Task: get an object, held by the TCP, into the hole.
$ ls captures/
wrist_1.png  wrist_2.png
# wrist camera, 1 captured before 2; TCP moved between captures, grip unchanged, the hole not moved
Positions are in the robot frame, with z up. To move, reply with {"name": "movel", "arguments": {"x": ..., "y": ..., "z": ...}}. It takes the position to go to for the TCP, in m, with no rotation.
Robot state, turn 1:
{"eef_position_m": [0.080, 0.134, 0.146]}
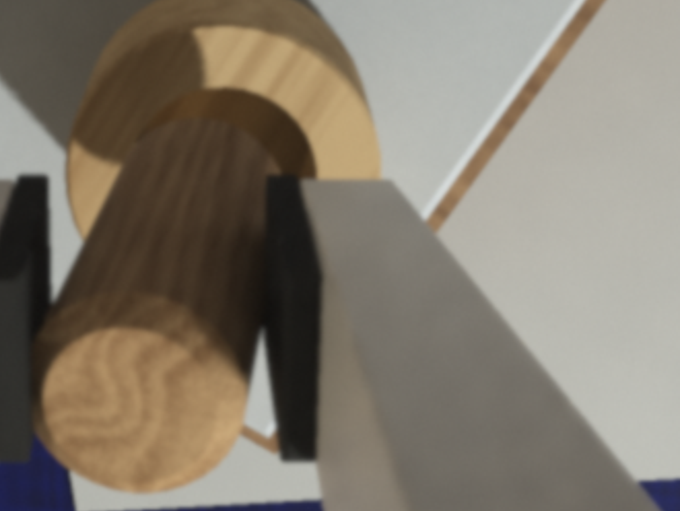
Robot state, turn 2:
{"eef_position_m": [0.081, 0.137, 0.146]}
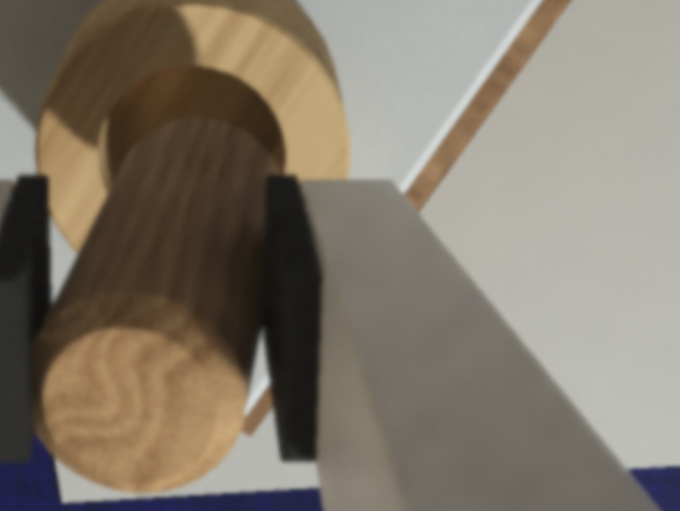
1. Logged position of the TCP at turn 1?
[0.080, 0.134, 0.146]
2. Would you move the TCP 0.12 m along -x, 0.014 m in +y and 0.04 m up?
{"name": "movel", "arguments": {"x": -0.039, "y": 0.151, "z": 0.186}}
